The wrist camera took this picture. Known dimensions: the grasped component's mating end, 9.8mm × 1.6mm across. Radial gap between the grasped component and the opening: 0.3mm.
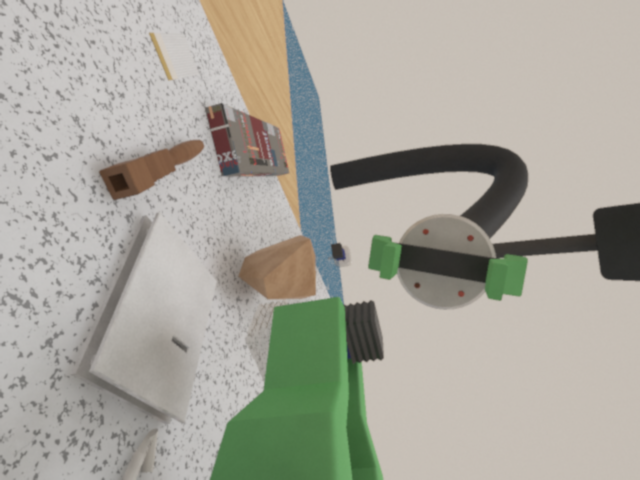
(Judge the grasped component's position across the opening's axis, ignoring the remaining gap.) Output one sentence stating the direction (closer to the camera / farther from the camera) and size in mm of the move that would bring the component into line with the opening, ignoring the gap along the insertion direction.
Move it 3.1 mm closer to the camera.

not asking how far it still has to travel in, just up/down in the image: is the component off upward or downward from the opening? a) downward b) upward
a

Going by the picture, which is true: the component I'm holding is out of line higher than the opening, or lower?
lower

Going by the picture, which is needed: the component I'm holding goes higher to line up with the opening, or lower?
higher

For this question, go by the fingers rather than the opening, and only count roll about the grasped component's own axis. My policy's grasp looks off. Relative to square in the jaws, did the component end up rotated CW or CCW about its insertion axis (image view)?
CW

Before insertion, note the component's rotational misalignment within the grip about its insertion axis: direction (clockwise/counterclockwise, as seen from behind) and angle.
Clockwise, 24°

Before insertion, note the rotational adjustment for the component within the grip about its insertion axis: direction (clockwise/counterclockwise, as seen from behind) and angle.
Counterclockwise, 24°

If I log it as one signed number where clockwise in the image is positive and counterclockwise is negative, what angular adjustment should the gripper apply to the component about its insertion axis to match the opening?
-24°

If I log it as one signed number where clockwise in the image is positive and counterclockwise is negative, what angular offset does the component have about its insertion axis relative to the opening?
24°

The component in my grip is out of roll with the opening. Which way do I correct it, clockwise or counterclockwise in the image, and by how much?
Counterclockwise, by 24°.
